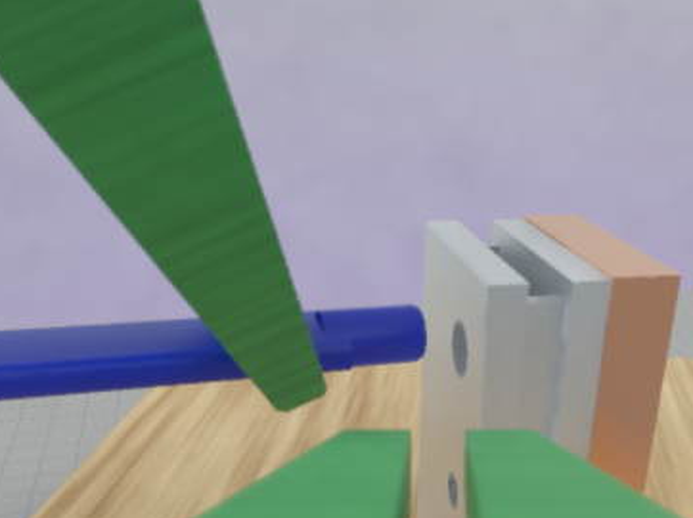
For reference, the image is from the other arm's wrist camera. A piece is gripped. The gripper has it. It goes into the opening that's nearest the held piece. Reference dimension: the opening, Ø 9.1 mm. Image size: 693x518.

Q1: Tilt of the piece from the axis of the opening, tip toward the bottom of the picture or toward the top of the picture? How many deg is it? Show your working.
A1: Tip at [418, 332]
50 mm back along its center line: [64, 359]
If it were straight, that would be at [68, 351]
The difference has a component of 8.1 px toward the bottom of the picture
At about 7.37 px/mm, that's 8.1 / 7.37 = 1.1 mm
Its tail end leans asin(1.1 / 50) = 1° that way, so its tip points toward the top of the picture
=> Up, 1 degree

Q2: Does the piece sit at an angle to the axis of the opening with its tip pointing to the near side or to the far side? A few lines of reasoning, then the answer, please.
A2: If it were straight, the piece would be seen about 78° from end-on
It's seen about 73° from end-on
Its tail end leans 78 - 73 = 5° to the near side, so its tip points to the far side
=> Far side

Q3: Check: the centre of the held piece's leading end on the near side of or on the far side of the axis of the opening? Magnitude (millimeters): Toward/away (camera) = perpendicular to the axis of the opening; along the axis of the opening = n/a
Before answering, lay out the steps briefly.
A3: Tip at [418, 332], opening at [459, 349]
Gap along the axis ≈ 6.7 mm
Pushed straight in, it lands at [460, 330]
Its miss has a component of 2.3 px to the near side
Scale that way ≈ 1.69 px/mm
Offset = 2.3 / 1.69 = 1.4 mm
=> Near side, 1.4 mm
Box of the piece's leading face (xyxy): [411, 307, 426, 358]
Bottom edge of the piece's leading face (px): [420, 358]
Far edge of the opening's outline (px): [452, 349]
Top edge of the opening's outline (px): [458, 319]
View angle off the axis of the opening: 75 degrees
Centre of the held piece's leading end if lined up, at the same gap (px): [417, 351]
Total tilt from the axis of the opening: 5 degrees
